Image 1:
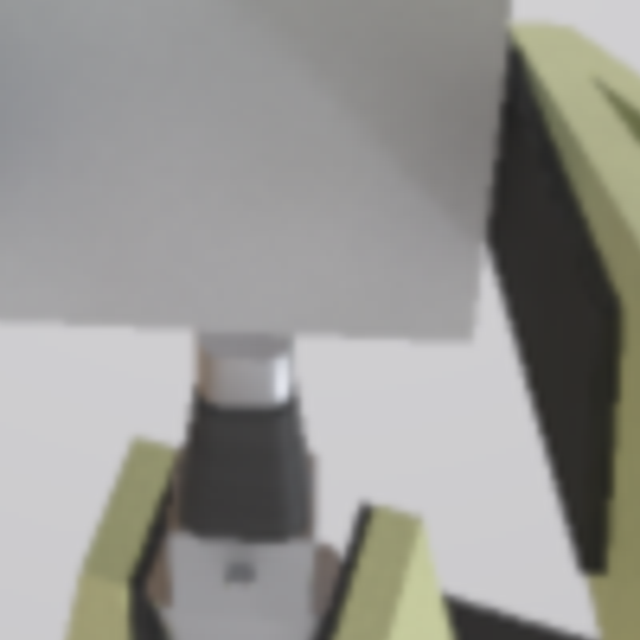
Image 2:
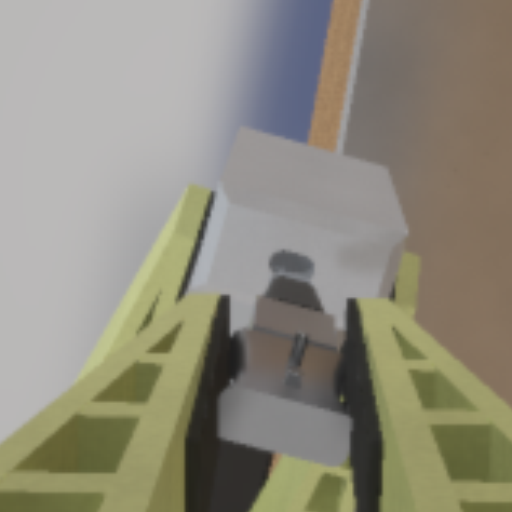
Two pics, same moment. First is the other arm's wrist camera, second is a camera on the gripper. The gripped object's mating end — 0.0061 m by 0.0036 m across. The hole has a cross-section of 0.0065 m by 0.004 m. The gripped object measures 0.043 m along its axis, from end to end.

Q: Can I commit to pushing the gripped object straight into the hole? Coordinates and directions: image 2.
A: Yes. It's lined up and straight, so push it straight in.
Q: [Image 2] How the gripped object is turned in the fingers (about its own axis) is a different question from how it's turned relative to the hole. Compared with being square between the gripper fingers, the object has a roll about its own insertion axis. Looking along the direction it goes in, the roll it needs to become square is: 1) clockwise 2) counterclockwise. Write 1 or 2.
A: 2
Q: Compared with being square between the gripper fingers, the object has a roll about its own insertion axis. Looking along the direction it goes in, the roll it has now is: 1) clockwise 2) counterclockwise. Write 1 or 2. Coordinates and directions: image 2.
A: 1
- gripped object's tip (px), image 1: (244, 336)
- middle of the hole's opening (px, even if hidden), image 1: (244, 242)
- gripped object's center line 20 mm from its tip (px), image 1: (244, 514)
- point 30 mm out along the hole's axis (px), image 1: (244, 521)
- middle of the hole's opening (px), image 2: (292, 266)
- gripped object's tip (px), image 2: (291, 285)
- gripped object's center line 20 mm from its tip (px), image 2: (288, 338)
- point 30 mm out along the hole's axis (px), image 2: (288, 342)
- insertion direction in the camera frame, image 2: [-0.01, -0.22, 0.98]
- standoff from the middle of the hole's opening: 9.3 mm
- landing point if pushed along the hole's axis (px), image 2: (292, 265)
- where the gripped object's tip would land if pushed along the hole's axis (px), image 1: (244, 240)
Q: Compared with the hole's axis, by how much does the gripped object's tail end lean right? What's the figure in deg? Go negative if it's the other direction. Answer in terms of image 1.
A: 0
